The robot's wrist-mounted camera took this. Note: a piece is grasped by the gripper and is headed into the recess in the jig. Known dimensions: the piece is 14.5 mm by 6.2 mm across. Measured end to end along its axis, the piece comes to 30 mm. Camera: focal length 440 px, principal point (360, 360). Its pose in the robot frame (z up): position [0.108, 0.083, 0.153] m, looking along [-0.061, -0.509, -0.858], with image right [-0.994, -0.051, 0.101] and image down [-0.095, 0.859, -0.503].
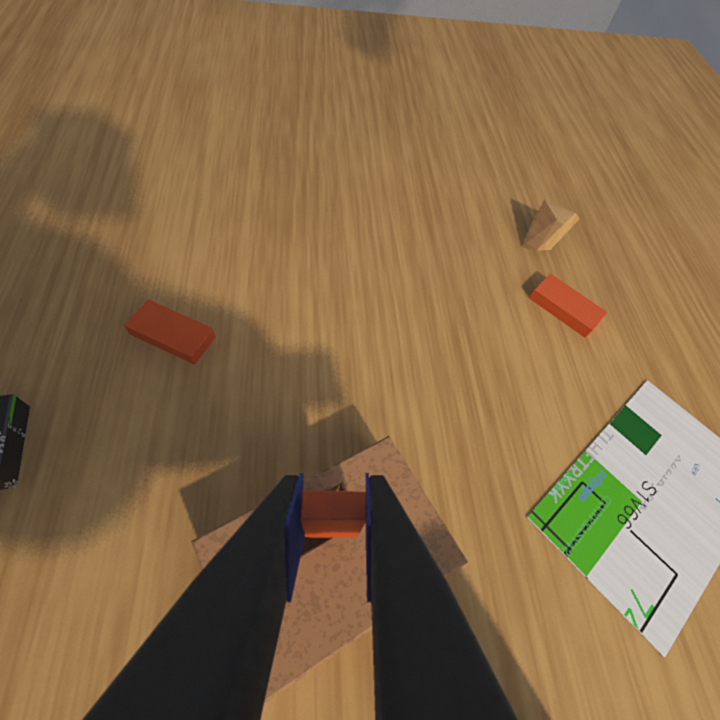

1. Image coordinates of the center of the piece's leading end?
(331, 525)
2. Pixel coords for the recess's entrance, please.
(319, 518)
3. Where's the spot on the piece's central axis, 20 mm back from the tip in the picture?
(333, 513)
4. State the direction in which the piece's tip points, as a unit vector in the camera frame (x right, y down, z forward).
[-0.07, 0.48, 0.87]
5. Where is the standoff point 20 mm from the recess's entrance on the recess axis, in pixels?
(321, 502)
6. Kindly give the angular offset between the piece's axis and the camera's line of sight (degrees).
8
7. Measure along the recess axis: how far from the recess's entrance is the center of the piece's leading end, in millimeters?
Unclear when looking along the axis: roughly 0 to 13 mm. A look from the side would settle it.
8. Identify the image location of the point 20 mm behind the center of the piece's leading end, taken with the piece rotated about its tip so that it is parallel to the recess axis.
(335, 511)
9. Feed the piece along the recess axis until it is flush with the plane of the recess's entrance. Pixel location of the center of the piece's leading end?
(331, 527)
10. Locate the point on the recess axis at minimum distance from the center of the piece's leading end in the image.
(319, 516)
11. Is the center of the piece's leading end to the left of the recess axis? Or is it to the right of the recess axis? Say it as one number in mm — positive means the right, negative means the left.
3.5
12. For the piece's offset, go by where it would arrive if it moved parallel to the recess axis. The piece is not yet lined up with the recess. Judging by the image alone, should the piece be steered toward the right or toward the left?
Toward the left
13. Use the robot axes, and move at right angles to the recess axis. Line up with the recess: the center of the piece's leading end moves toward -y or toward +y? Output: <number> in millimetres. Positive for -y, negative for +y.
2.3
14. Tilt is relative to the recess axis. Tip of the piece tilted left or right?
Right
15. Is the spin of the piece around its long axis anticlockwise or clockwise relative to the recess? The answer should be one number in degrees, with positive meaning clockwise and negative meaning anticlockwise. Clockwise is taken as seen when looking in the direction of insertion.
30
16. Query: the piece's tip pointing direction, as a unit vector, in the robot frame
[-0.03, -0.03, -1.00]
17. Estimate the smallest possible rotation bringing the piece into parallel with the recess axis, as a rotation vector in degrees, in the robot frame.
[2, -1, 0]
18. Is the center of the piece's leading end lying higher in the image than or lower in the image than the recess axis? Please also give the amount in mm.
2.5 mm lower
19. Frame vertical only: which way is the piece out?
Toward the bottom
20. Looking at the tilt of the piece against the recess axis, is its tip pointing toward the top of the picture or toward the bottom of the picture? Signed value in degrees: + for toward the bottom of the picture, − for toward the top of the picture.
-1
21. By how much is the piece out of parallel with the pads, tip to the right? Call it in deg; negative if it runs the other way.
-4
